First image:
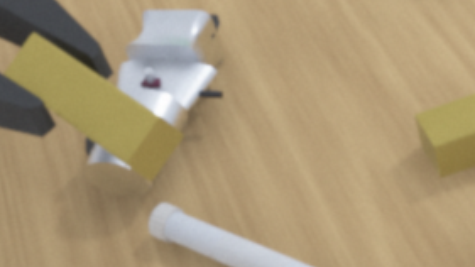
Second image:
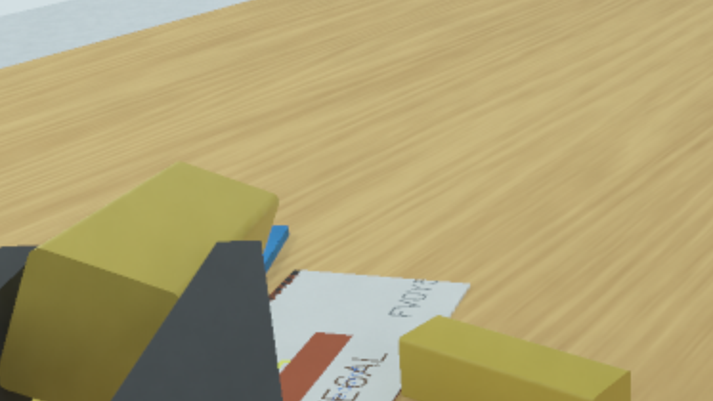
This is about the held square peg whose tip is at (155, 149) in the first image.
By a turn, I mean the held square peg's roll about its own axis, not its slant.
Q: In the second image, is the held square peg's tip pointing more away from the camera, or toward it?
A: away
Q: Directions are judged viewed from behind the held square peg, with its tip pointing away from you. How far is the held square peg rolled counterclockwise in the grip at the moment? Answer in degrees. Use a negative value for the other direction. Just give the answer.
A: -21
